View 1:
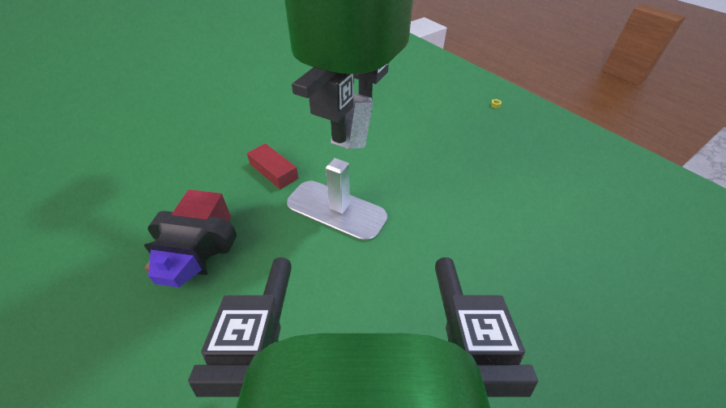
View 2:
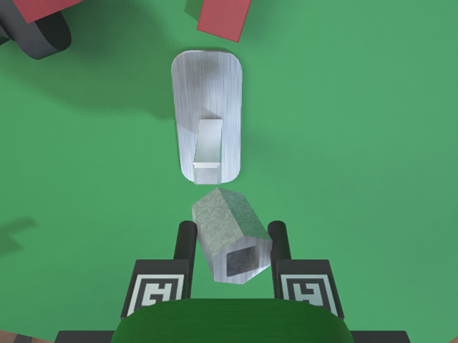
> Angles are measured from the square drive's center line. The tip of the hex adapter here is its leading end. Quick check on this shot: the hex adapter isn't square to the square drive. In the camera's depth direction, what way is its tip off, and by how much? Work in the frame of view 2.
Away from the camera, 2.2°

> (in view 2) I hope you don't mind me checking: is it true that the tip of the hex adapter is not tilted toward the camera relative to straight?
Yes

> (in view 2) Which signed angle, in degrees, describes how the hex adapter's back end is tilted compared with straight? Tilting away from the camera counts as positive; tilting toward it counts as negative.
-2.2°

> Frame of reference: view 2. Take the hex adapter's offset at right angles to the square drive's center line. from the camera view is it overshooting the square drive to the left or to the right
to the right

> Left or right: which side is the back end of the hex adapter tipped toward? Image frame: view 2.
Right

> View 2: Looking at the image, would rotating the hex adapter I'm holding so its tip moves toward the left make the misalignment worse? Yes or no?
Yes

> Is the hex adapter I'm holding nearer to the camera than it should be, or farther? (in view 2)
It's farther than it should be.

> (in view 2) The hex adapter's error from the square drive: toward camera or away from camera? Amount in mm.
Away from camera, 5.4 mm.
